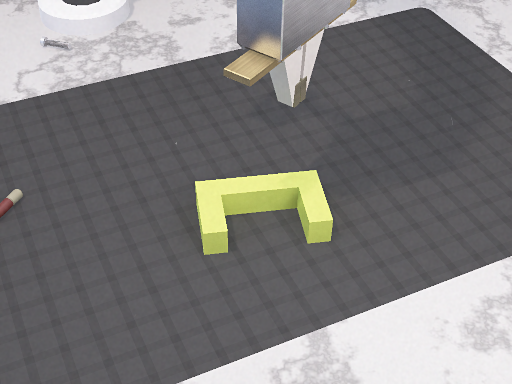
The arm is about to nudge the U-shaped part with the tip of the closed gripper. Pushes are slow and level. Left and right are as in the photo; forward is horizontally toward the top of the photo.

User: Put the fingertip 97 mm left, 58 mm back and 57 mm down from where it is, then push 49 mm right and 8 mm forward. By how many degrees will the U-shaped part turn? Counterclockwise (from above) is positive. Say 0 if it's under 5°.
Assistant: 0
